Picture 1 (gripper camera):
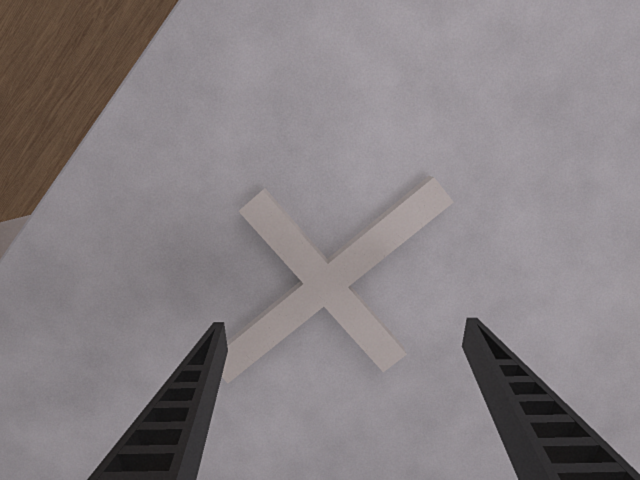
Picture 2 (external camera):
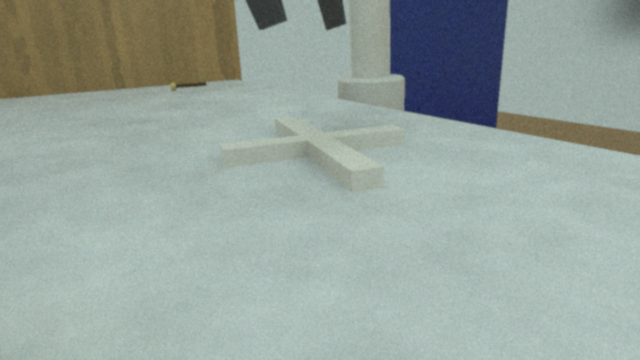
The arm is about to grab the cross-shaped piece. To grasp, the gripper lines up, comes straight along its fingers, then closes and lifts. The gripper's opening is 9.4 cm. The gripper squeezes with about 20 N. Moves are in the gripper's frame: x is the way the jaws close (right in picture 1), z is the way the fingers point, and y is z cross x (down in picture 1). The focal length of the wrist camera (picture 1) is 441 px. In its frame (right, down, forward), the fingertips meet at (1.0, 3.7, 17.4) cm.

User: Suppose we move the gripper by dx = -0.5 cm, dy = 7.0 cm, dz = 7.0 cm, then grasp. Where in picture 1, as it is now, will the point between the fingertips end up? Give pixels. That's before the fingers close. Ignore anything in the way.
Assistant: (329, 350)

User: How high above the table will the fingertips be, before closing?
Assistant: -0.7 cm

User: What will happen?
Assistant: A finger hits the cross-shaped piece on the way in.
